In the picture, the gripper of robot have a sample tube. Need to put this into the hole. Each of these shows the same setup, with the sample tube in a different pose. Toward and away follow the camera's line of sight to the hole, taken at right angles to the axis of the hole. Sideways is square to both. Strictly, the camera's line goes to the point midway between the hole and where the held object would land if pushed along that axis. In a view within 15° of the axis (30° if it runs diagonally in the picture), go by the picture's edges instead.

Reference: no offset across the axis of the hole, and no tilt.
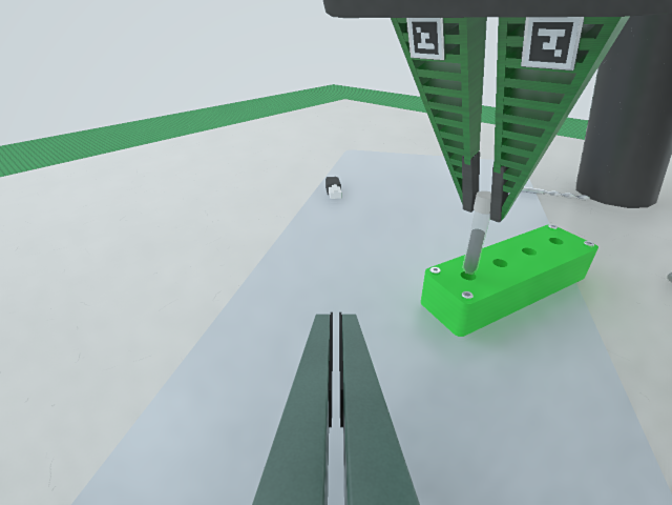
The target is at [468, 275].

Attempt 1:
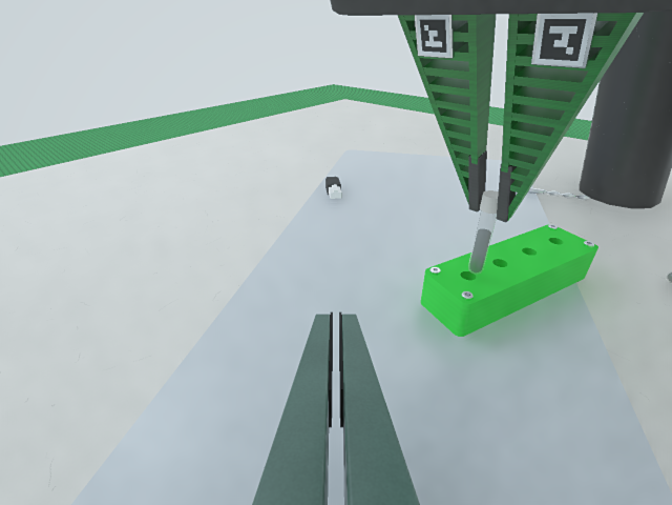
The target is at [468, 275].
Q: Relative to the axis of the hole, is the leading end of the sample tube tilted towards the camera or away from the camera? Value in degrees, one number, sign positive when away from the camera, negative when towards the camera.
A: 0
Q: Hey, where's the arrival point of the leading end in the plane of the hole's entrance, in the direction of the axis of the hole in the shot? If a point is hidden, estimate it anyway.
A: [473, 276]
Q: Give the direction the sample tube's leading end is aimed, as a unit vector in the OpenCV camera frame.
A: [0.01, 0.84, 0.55]
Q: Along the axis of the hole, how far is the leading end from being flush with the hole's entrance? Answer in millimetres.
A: 3.0 mm

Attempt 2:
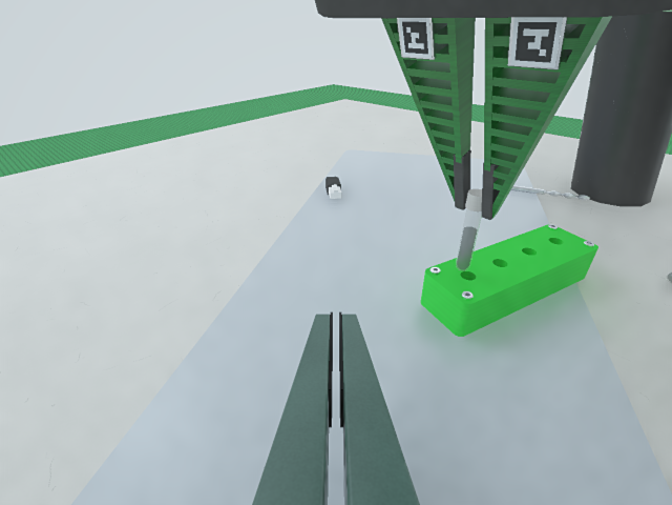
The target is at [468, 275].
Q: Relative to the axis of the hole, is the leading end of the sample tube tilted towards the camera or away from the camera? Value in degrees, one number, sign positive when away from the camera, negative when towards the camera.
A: 0
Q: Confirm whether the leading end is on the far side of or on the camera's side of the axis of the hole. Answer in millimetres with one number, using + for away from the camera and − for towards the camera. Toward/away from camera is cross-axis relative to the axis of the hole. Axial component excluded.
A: 1.3
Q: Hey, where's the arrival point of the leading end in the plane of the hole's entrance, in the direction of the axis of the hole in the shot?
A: [461, 272]
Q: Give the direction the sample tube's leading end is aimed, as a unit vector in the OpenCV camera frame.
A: [0.01, 0.84, 0.55]
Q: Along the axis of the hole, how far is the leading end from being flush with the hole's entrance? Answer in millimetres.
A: 2.2 mm

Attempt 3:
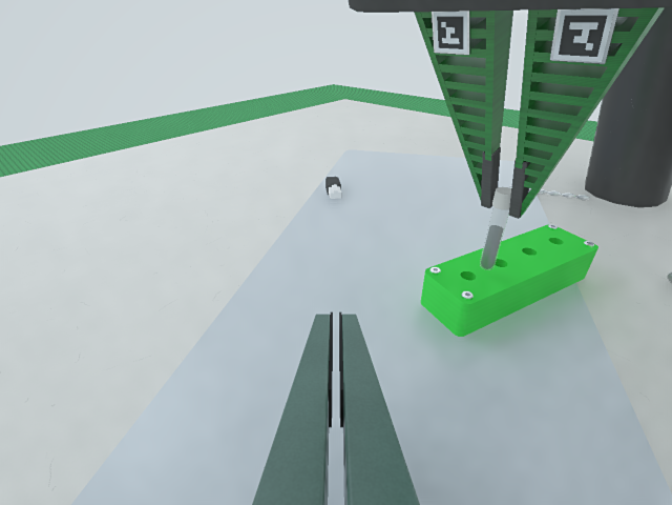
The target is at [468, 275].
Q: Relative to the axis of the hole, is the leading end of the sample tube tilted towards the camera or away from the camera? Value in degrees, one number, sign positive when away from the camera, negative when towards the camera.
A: 0
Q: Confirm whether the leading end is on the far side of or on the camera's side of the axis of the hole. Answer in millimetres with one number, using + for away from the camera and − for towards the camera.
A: 5.4
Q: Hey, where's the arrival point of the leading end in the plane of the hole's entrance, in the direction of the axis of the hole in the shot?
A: [484, 274]
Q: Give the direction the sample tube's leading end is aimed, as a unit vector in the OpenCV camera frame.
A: [0.01, 0.84, 0.55]
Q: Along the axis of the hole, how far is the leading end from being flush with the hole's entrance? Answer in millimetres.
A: 3.9 mm

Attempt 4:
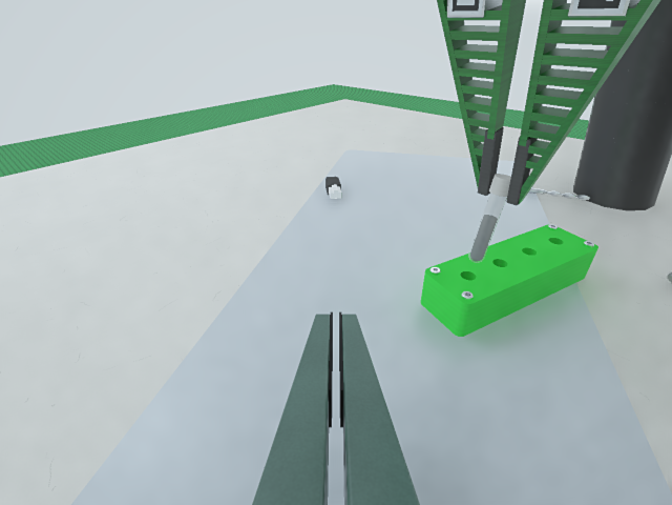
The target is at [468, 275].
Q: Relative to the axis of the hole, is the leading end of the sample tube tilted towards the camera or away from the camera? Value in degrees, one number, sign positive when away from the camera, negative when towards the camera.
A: -6
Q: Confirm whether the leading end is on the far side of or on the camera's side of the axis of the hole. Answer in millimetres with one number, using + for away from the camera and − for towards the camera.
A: -3.2
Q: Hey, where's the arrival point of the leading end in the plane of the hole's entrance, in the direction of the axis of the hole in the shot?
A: [470, 279]
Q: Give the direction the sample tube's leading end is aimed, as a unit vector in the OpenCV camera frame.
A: [-0.12, 0.86, 0.49]
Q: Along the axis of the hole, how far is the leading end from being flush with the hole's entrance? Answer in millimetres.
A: 12.8 mm

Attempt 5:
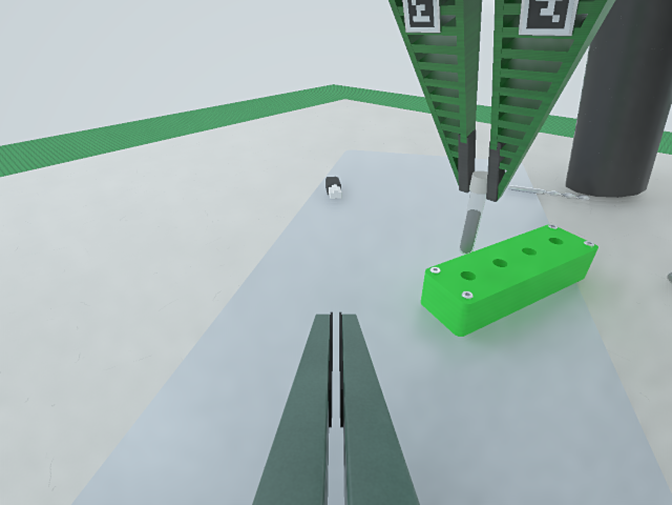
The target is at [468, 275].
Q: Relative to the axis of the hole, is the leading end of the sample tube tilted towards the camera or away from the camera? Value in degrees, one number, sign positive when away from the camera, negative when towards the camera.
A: 3
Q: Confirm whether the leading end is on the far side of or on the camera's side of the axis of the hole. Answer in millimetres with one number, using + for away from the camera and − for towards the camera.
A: 5.7
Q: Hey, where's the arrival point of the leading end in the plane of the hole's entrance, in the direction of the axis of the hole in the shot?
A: [461, 268]
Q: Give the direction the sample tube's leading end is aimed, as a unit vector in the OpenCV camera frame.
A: [0.02, 0.81, 0.59]
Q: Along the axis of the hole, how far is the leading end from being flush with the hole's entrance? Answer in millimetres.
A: 11.6 mm

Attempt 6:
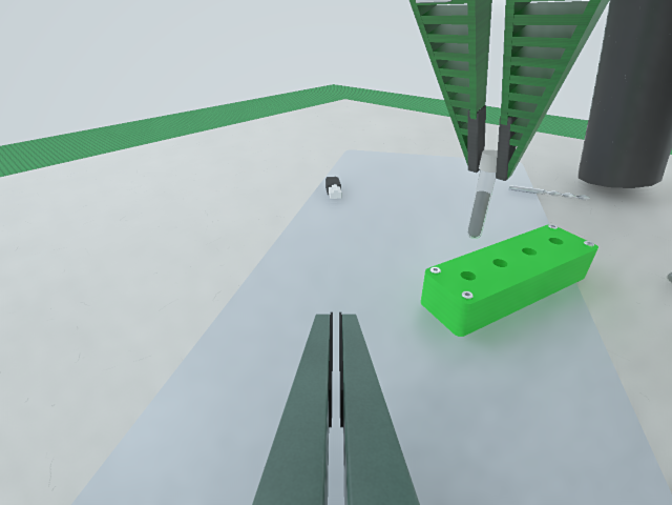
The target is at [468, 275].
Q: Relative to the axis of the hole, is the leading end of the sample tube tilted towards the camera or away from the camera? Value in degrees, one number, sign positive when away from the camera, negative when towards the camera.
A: -1
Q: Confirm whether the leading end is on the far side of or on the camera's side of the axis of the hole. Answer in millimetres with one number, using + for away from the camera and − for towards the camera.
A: 7.4
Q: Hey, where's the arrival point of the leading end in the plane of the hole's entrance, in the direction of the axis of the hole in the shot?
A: [466, 268]
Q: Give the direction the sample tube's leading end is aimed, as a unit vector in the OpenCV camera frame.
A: [0.00, 0.84, 0.54]
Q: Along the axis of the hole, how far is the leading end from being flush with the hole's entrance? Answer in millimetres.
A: 22.0 mm
